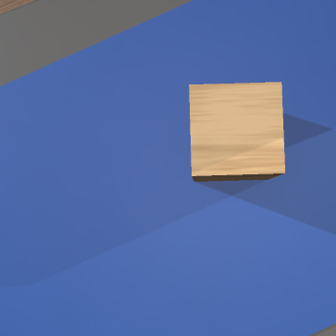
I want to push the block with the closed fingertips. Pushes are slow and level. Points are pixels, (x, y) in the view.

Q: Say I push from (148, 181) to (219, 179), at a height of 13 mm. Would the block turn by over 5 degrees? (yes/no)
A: yes
